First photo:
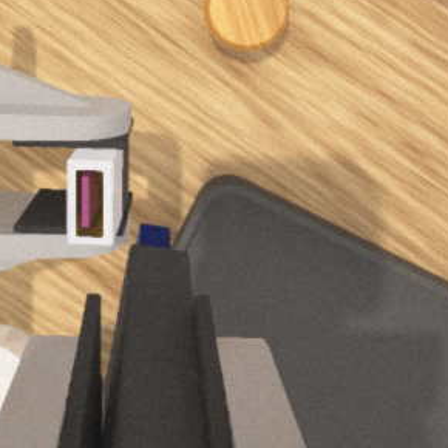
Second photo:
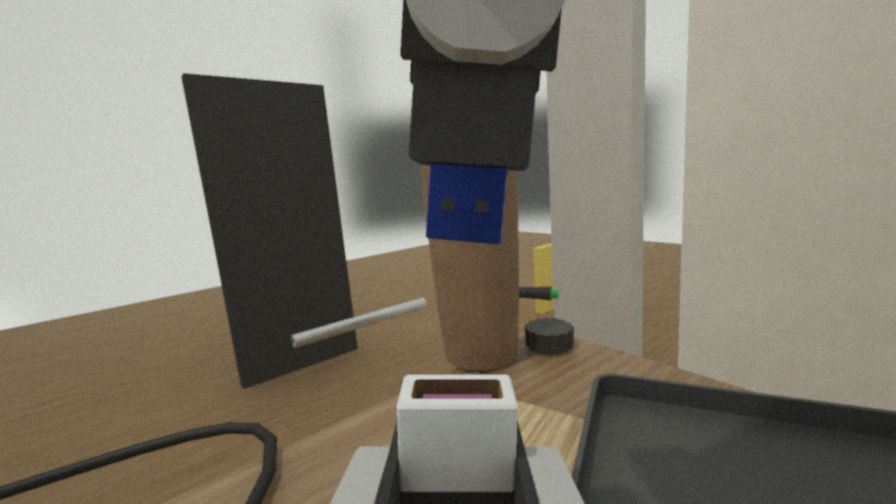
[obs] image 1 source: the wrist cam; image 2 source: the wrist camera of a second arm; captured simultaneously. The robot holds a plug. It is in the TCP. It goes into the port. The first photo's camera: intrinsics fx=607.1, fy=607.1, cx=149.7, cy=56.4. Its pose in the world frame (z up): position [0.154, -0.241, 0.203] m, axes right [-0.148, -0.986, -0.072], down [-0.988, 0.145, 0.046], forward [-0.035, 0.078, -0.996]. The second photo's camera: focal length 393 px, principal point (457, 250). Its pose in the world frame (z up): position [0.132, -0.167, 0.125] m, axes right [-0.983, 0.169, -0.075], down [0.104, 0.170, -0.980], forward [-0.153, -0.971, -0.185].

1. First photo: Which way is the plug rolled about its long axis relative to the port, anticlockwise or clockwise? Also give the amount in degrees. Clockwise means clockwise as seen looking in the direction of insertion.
9° clockwise
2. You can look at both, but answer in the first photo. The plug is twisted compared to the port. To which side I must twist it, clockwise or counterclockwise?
Counterclockwise
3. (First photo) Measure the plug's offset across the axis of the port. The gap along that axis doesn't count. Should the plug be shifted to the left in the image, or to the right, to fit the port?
It should be shifted to the left.
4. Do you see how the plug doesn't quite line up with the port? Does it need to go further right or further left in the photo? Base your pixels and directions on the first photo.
It needs to go further left.
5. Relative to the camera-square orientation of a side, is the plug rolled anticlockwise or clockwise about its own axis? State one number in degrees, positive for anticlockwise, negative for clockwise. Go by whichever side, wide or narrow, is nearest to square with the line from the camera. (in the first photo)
-9
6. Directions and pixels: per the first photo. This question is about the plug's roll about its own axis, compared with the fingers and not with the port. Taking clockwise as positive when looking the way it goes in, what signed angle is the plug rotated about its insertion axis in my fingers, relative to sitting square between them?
9°
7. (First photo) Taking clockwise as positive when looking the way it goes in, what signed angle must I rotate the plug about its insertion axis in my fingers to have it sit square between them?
-9°
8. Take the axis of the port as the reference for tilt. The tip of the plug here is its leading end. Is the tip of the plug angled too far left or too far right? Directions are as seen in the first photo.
Too far left
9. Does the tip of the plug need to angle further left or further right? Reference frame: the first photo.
Further right
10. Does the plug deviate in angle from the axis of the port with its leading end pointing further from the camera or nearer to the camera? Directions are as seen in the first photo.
Nearer
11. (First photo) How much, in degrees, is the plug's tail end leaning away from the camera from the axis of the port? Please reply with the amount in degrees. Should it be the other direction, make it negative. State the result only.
3
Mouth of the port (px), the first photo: (89, 203)
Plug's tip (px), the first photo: (148, 261)
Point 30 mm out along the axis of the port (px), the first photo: (47, 285)
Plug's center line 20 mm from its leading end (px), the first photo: (147, 351)
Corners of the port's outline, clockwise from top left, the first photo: (75, 169), (103, 170), (103, 238), (75, 236)
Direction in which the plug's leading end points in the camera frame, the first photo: [0.00, -0.20, 0.98]
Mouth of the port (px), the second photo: (457, 388)
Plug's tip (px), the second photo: (463, 240)
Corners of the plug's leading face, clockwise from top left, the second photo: (424, 238), (431, 236), (501, 242), (500, 244)
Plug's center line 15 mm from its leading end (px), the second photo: (471, 146)
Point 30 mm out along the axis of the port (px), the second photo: (457, 172)
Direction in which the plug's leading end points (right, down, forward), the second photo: [-0.08, 0.99, 0.11]
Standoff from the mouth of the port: 19.1 mm
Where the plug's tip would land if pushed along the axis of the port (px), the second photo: (463, 349)
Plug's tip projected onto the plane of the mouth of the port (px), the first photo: (157, 213)
